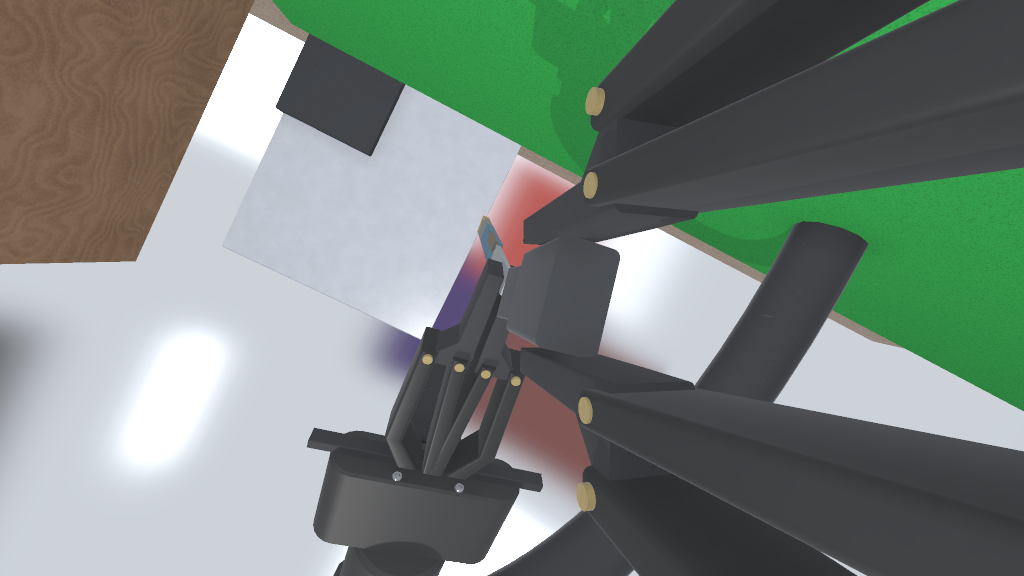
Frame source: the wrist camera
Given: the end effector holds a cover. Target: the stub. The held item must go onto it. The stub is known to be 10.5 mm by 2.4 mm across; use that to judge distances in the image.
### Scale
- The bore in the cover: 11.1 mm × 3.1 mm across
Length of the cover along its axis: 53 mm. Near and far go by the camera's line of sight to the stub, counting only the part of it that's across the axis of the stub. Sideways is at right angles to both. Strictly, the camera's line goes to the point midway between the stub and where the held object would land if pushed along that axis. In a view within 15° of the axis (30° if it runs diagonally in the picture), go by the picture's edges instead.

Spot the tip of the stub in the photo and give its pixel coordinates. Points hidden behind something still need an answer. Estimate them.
[507, 284]
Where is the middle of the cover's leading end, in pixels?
[516, 295]
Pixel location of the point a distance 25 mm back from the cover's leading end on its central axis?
[539, 296]
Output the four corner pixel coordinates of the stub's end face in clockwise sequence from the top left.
[509, 272], [514, 274], [505, 296], [499, 294]
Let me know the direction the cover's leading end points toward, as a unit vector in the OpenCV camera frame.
[-0.29, 0.01, 0.96]
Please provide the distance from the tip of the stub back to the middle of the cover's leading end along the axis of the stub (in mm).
24.2
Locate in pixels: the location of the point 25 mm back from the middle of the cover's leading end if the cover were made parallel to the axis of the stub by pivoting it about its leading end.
[527, 321]
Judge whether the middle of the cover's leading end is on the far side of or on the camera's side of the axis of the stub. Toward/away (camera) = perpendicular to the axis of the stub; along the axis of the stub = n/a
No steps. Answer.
camera's side
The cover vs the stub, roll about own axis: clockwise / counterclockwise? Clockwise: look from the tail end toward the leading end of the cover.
counterclockwise
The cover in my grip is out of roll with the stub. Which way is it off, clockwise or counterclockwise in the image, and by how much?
Counterclockwise, by 3°.
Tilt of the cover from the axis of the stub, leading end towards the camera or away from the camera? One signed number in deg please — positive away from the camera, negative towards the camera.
13
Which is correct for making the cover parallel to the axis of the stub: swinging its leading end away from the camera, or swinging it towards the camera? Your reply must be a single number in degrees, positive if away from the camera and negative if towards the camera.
-13
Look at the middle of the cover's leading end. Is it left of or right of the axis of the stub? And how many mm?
1.6 mm right
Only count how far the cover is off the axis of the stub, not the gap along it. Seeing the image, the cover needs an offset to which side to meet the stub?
The left
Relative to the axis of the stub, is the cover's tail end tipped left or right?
right
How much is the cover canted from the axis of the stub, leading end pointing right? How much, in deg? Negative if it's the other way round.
-15
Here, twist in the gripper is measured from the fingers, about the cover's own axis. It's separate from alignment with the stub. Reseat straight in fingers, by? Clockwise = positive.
-13°
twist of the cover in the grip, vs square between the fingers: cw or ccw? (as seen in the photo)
cw
